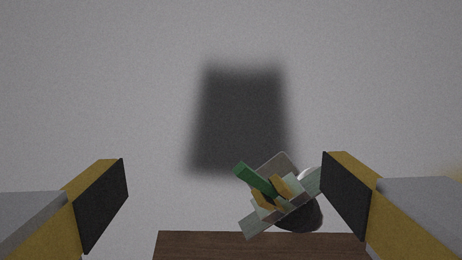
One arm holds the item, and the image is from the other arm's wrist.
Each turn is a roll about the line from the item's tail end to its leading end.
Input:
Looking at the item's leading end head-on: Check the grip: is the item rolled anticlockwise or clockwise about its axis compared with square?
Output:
Anticlockwise
